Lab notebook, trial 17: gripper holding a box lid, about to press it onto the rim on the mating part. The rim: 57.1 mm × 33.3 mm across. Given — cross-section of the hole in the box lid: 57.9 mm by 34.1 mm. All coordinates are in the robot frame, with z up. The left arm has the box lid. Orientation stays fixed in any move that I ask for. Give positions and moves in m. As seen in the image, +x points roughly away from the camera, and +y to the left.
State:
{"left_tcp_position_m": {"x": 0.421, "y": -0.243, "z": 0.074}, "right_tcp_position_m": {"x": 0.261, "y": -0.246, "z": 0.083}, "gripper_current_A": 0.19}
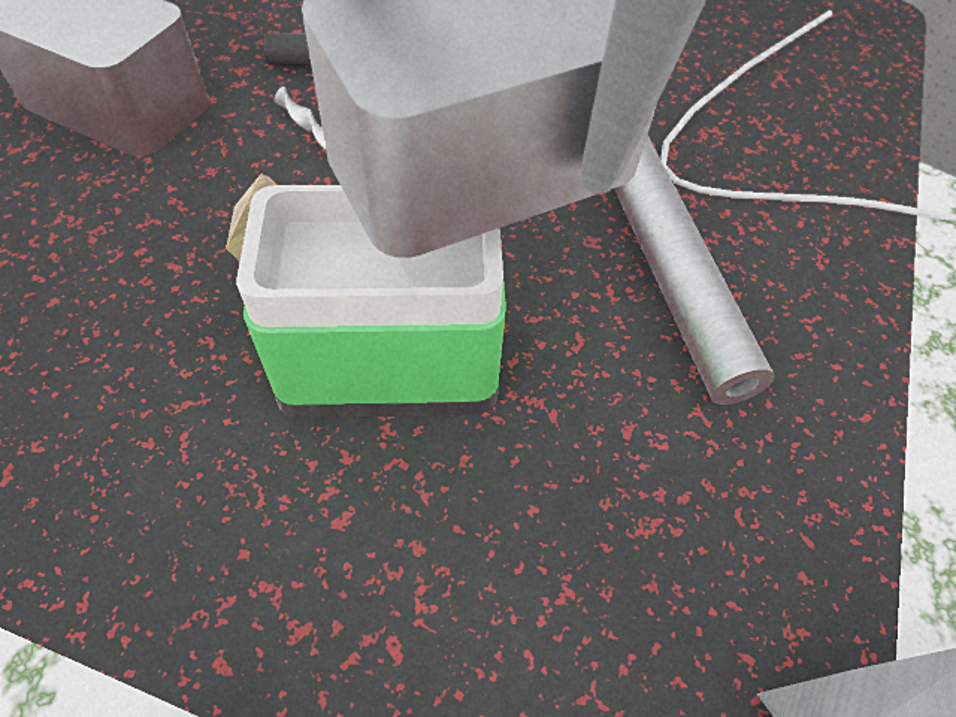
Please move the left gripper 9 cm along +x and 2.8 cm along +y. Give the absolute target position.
{"x": 0.511, "y": -0.215, "z": 0.074}
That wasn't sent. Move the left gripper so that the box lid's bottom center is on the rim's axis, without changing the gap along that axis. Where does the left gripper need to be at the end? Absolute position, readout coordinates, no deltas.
{"x": 0.411, "y": -0.218, "z": 0.074}
